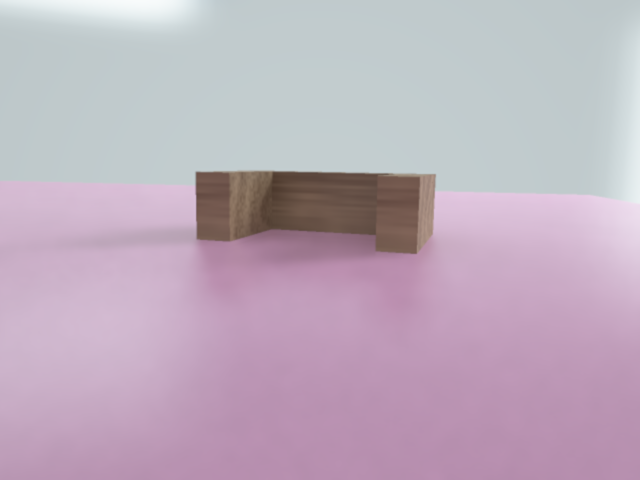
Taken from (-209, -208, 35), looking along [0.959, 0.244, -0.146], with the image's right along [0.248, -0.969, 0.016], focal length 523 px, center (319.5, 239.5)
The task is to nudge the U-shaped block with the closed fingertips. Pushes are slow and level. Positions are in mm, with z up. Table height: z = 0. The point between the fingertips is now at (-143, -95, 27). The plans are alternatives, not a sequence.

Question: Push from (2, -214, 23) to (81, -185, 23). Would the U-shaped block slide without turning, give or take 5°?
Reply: No.

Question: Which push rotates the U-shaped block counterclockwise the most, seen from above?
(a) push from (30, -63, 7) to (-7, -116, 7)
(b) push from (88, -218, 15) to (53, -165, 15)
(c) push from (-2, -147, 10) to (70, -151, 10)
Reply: (a)

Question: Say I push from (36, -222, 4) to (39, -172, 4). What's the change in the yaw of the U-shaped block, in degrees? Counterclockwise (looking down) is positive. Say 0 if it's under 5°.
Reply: 0

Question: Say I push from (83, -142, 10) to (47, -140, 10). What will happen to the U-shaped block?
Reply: It slides, and turns counterclockwise by about 10° (seen from above).

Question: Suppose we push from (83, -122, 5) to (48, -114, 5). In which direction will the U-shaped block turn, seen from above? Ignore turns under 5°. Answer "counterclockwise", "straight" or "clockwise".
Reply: counterclockwise

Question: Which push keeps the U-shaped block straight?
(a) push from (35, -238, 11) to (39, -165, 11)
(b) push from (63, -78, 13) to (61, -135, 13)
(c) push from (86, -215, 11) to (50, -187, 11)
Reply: (a)

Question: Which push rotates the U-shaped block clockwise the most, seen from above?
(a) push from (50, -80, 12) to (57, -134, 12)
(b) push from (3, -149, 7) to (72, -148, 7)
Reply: (a)

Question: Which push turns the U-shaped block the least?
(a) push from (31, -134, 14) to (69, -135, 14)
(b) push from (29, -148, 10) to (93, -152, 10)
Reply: (b)
